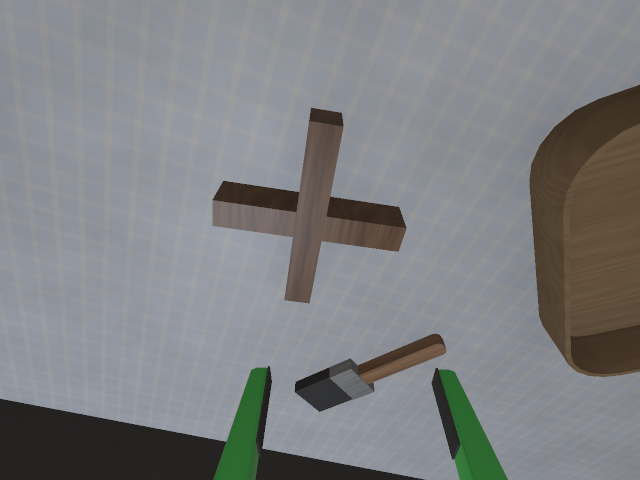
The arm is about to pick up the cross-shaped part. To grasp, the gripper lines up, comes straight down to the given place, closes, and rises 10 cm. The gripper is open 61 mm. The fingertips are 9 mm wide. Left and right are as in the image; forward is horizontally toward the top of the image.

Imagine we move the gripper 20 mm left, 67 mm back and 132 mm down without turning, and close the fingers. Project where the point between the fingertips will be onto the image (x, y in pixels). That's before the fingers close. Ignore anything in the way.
[312, 281]

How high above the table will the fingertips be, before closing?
21 mm

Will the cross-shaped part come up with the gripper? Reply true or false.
true

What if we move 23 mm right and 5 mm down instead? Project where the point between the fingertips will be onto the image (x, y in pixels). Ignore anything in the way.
[411, 364]

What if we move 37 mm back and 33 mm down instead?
[344, 363]
